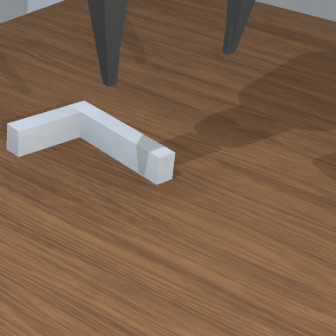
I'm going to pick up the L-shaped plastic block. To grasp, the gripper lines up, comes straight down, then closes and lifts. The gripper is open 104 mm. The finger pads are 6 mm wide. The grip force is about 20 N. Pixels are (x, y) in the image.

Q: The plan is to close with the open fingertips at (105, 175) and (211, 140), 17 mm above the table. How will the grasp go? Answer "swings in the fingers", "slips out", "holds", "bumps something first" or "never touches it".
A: holds
